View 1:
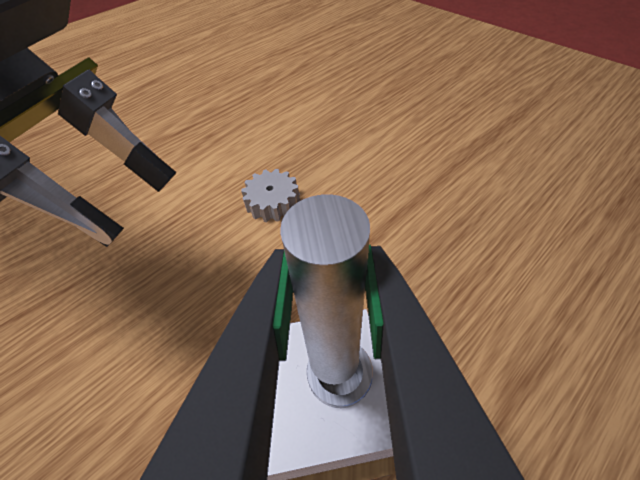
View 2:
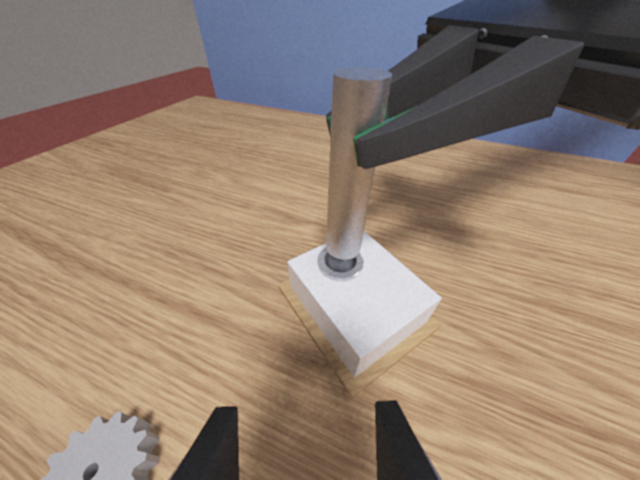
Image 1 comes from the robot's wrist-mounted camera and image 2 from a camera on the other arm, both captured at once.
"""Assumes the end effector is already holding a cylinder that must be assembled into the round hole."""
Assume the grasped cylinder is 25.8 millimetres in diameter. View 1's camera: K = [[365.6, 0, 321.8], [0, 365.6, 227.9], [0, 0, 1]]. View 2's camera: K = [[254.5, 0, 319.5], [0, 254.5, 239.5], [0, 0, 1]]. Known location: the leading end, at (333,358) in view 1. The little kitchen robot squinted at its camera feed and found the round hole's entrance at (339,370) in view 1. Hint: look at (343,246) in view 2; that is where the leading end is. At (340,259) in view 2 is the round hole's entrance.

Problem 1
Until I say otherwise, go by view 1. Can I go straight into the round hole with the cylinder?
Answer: Not yet. Move the cylinder 3 mm right. Then guide it straight in.
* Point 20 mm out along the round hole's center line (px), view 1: (339,357)
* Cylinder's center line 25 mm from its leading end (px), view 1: (332,339)
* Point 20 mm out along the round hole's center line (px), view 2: (342,241)
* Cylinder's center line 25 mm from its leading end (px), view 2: (346,220)
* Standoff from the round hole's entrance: 18 mm
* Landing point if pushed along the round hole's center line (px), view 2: (341,262)
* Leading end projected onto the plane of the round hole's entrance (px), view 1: (334,369)
